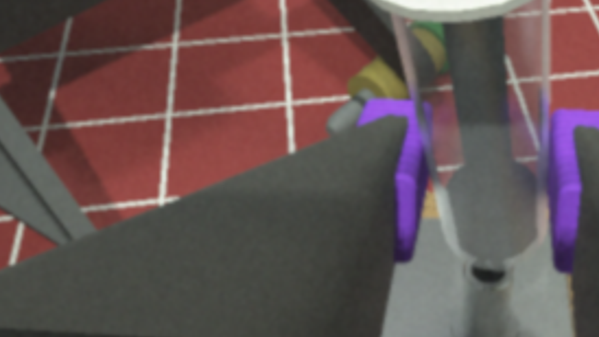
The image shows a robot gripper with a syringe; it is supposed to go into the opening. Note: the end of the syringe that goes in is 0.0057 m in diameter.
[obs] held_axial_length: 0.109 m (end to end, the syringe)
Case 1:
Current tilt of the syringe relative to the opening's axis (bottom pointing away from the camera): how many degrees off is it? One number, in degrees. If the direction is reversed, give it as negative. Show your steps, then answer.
If it were straight, the syringe would be seen about 40° from end-on
It's seen about 21° from end-on
Its upper end leans 40 - 21 = 19° toward the camera, so its bottom points away from the camera
=> +19
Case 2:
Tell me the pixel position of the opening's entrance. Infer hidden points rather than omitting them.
[488, 269]
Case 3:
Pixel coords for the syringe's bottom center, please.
[499, 259]
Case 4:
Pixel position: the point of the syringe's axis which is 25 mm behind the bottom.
[492, 197]
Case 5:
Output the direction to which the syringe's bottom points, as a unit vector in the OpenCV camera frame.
[0.07, 0.50, 0.86]
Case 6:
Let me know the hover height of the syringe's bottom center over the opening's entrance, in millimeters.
3.6 mm
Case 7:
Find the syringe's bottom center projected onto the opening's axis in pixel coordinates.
[489, 256]
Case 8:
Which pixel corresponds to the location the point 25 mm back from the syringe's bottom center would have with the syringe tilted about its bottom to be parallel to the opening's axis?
[507, 155]
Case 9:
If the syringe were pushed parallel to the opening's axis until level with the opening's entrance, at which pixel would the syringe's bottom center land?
[498, 272]
